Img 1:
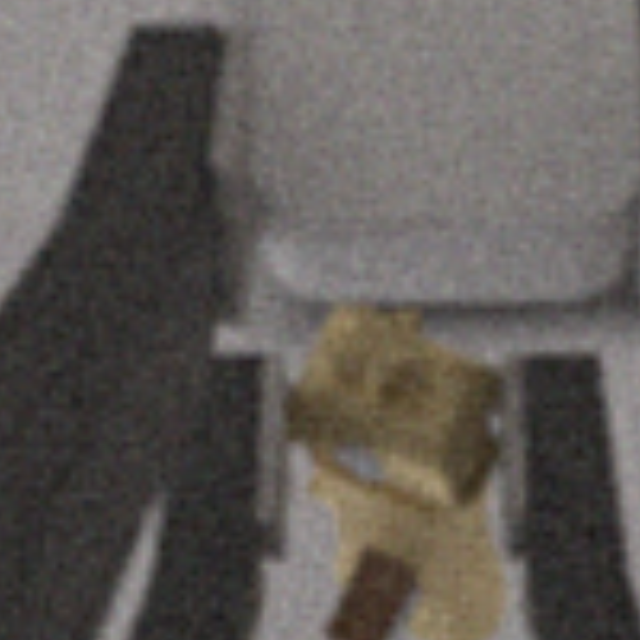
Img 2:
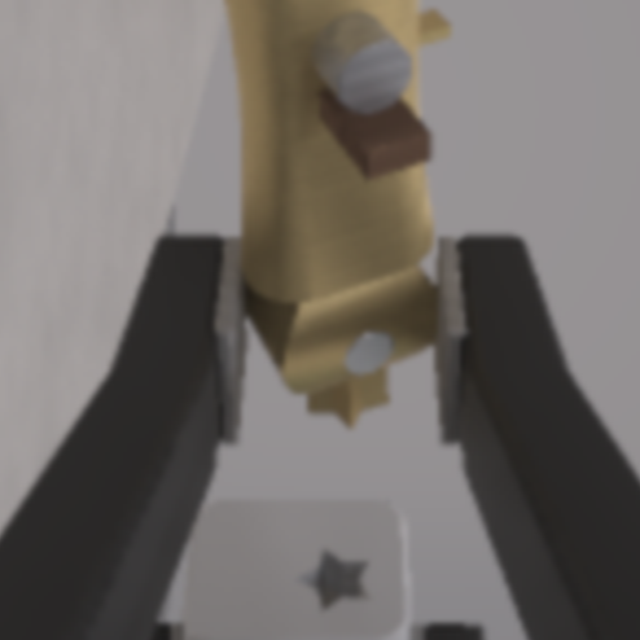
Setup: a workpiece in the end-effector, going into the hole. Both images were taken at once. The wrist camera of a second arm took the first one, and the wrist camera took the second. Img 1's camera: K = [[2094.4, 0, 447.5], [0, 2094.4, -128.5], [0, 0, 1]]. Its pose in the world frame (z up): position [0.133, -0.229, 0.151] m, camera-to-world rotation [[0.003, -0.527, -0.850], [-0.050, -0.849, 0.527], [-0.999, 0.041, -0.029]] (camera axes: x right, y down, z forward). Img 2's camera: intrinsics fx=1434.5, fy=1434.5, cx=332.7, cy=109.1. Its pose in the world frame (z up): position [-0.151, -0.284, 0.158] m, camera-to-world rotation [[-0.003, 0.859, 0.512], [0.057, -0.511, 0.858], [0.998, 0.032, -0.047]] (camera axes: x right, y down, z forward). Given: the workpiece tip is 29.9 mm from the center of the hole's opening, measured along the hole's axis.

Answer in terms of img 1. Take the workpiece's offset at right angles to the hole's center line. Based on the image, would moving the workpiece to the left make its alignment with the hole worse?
Yes
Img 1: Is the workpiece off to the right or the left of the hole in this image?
The left
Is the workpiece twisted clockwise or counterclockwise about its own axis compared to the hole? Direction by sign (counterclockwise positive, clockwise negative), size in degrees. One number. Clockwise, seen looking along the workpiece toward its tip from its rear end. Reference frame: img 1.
24
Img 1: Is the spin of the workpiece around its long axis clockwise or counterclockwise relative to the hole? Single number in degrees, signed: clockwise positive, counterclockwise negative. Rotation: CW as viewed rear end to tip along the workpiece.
-24
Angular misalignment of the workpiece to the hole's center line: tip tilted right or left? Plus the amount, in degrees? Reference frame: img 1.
2° left
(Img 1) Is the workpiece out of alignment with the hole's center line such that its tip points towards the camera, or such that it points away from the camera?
Away
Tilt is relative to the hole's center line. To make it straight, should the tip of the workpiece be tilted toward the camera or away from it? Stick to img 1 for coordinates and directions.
The tip should be tilted 5° toward the camera.
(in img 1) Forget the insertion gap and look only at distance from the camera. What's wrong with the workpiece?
Too close to the camera.
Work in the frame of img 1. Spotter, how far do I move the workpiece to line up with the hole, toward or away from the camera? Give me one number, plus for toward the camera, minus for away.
-1.4 mm
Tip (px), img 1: [382, 340]
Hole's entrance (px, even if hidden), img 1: [386, 188]
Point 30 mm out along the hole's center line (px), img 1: [395, 324]
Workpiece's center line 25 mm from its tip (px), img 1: [400, 449]
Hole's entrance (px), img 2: [336, 579]
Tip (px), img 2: [346, 399]
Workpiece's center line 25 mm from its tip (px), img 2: [336, 223]
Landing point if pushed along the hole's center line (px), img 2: [345, 589]
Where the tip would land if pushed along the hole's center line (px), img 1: [372, 206]
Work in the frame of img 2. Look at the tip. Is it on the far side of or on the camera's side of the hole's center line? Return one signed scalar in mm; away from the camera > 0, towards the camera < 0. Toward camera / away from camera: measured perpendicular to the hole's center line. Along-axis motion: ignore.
-1.5
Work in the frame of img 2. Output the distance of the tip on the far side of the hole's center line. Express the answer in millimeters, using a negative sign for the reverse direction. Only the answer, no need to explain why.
-1.5
